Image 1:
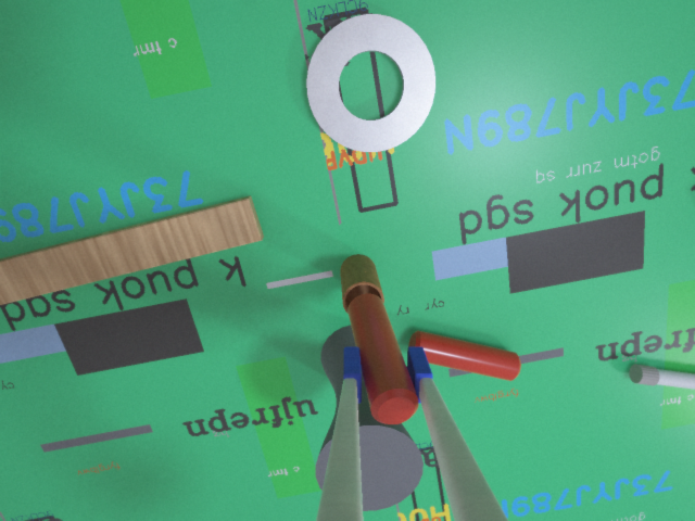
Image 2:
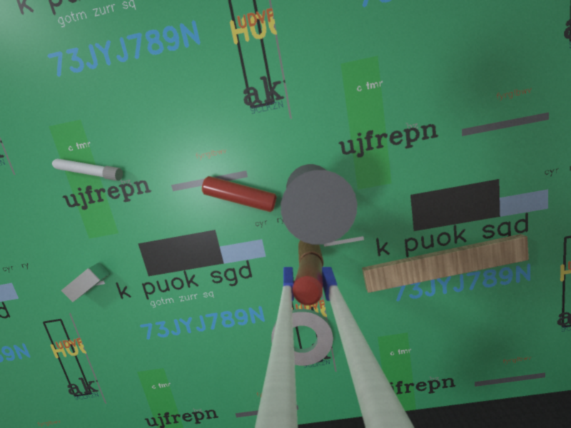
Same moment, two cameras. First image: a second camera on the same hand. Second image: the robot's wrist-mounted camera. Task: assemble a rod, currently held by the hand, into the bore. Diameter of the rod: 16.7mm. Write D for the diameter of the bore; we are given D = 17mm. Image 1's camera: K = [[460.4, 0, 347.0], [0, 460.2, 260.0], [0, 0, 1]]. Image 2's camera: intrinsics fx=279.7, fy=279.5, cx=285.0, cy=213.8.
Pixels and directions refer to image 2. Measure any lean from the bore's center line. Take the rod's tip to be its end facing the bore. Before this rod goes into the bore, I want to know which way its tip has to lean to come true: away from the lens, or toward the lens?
Toward the lens
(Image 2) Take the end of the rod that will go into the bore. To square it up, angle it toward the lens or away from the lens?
Toward the lens
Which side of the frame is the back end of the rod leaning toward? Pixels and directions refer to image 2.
Left
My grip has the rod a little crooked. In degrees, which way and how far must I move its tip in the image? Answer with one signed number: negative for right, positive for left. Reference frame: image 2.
4°
